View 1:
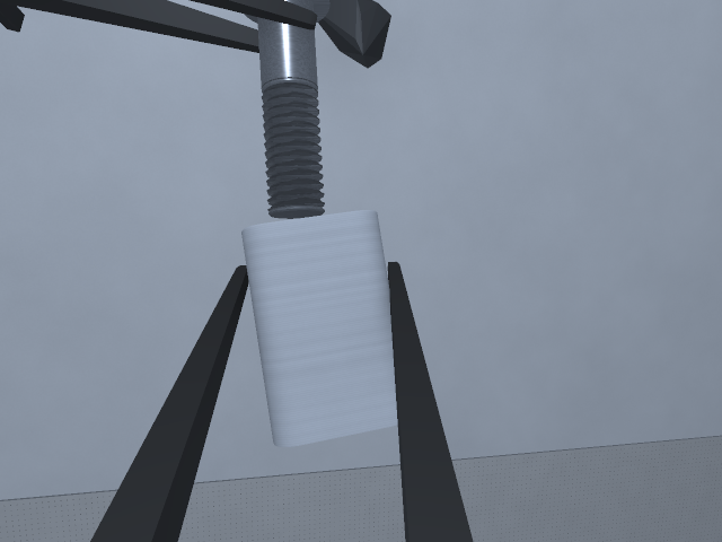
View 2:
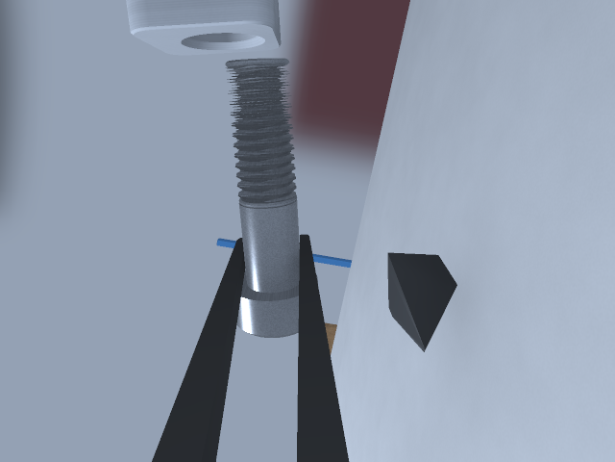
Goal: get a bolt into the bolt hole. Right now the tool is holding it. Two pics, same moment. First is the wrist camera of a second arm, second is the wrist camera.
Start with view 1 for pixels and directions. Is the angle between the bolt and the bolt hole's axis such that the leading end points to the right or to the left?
Left
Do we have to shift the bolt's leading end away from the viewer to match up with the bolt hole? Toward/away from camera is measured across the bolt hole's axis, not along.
No
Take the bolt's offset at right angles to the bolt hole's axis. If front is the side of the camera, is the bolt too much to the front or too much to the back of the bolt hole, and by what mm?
Too much to the back, 10.0 mm.
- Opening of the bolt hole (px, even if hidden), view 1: x=312, y=227
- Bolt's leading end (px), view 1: x=296, y=214
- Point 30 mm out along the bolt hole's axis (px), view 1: x=298, y=135
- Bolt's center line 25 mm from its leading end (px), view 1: x=292, y=142
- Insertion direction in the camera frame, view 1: [0.16, 0.99, -0.03]
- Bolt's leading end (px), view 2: x=257, y=60
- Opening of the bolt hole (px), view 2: x=223, y=42
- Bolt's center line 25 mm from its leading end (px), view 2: x=263, y=144
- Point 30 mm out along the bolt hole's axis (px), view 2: x=233, y=142
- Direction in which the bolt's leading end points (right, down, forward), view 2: [-0.05, -0.94, -0.32]
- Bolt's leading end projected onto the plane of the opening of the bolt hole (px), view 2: x=255, y=37
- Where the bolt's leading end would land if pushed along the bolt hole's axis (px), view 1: x=299, y=232
